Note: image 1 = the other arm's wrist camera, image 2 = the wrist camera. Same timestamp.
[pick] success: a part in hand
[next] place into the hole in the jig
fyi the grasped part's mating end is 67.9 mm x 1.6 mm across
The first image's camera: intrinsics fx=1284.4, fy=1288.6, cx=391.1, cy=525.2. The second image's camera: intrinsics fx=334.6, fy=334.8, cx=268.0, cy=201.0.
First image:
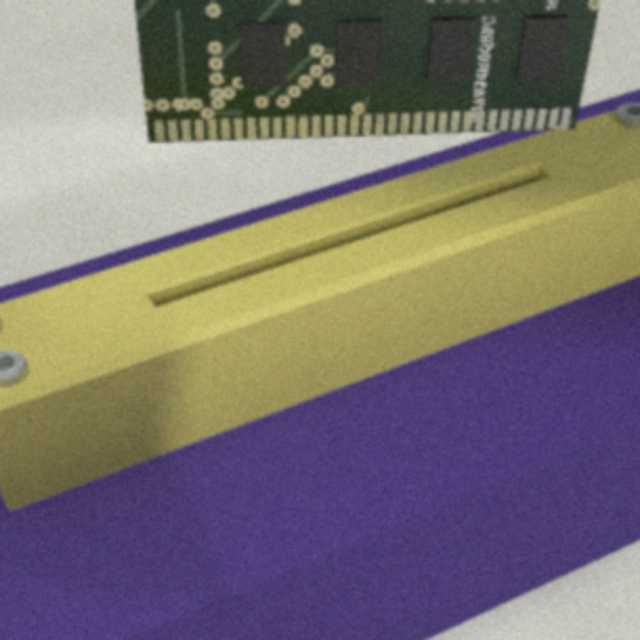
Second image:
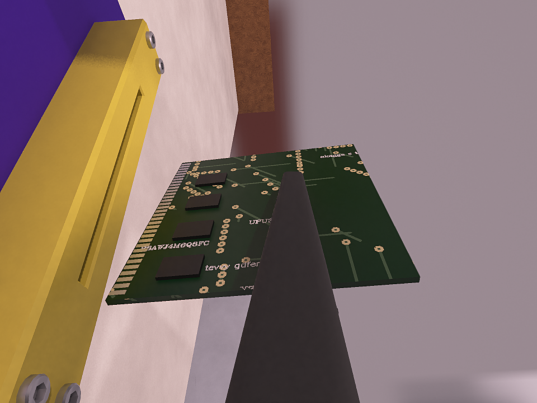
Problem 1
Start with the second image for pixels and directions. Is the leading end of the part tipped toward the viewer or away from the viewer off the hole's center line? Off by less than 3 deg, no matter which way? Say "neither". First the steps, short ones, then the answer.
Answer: If it were straight, the part would be seen about 70° from end-on
It's seen about 66° from end-on
Its tail end leans 70 - 66 = 4° toward the viewer, so its leading end points away from the viewer
=> Away
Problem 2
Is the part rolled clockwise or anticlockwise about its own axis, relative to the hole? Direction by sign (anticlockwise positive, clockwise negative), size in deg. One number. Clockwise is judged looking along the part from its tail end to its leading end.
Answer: -22
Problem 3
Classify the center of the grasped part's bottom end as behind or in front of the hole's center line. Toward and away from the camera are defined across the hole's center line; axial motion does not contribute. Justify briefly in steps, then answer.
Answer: The second image: leading end at (154, 214), hole at (119, 166)
The first image: leading end at (366, 134), hole at (360, 229)
Let g be the gap along the axis, d the offset away from the second image's camera, and s the offset downward in the second image
s ≈ 14.5 mm
In the second image it looks 8.1 mm out along the axis: 0.91 g + 0.42 d - 0.03 s = 8.1
In the first image it looks 0.8 mm across the axis (right is positive): -0.93 d + 0.36 s = 0.8
Solving: g = 7.2 mm, d = 4.8 mm
=> Behind
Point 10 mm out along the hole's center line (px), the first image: (360, 172)
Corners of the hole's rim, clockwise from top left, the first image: (146, 292), (539, 164), (551, 174), (155, 304)
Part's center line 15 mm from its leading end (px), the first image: (370, 46)
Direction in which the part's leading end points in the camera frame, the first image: [-0.06, 0.63, 0.77]
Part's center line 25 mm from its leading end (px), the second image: (236, 206)
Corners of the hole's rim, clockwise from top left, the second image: (140, 86), (143, 95), (87, 285), (79, 279)
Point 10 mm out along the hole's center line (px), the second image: (154, 164)
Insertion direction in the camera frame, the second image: [-1.00, 0.06, 0.02]
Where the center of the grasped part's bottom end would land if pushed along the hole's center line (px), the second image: (130, 215)
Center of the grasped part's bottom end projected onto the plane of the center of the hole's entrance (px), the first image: (365, 174)
